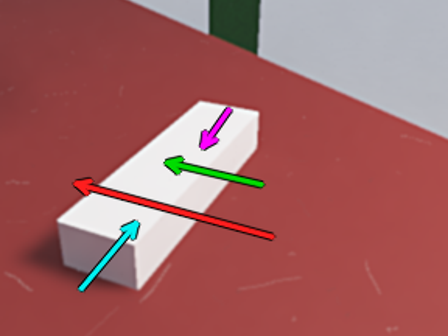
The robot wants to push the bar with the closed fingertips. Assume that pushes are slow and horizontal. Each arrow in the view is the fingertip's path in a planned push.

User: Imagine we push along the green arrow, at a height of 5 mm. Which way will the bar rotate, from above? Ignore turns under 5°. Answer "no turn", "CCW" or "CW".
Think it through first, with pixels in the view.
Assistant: The push goes from (261, 184) to (167, 162).
In the view, it goes mostly left.
The center of mass is at (175, 177). Projected to the push's height, it's at (175, 186).
The push's line passes above the center of mass.
Pushing left, above the center of mass, turns it counterclockwise.
Answer: CCW
